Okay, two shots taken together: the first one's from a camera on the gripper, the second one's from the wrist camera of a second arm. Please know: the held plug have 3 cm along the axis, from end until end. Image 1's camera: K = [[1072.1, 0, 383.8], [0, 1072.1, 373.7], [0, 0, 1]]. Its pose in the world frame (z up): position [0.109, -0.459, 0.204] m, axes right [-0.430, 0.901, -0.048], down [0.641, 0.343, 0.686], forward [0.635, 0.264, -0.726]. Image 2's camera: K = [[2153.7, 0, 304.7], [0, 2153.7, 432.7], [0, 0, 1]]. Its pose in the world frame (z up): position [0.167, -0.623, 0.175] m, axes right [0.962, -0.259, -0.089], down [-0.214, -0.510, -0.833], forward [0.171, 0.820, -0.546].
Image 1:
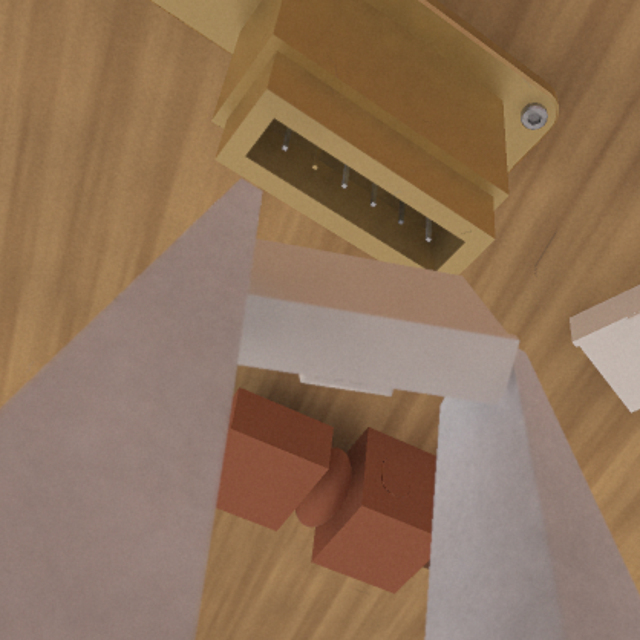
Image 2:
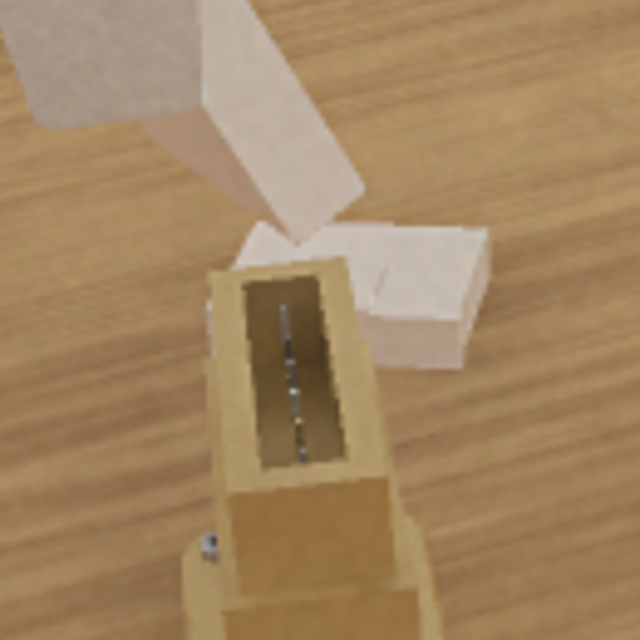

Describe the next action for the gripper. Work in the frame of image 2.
Swing the held plug's tail end 24° right and 4° away from the camera, pivoting on its leading end. Turn it 22° clockwise, as seen from its tail end. Shift the held plug 1.8 mm right and 4.2 mm away from the camera. Then slide it straight in.

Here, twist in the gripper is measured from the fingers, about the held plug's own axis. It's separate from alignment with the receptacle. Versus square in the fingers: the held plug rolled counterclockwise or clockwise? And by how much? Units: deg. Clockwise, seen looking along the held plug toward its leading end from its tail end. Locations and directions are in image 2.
Counterclockwise, 22°
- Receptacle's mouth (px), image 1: (358, 200)
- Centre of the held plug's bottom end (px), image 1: (330, 279)
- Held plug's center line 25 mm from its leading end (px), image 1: (351, 335)
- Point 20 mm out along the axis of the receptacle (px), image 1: (349, 273)
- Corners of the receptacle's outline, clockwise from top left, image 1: (274, 117), (465, 242), (433, 274), (245, 156)
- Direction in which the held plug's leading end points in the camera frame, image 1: [-0.15, -0.36, 0.92]
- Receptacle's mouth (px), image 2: (291, 365)
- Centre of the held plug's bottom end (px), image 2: (251, 163)
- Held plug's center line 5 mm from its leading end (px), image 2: (226, 125)
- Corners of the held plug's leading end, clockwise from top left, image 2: (150, 138), (210, 90), (368, 191), (299, 248)
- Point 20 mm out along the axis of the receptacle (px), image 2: (273, 202)
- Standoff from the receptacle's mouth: 26.8 mm
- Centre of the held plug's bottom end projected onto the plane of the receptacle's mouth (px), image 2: (276, 386)
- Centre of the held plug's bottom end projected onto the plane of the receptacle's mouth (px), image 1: (344, 180)
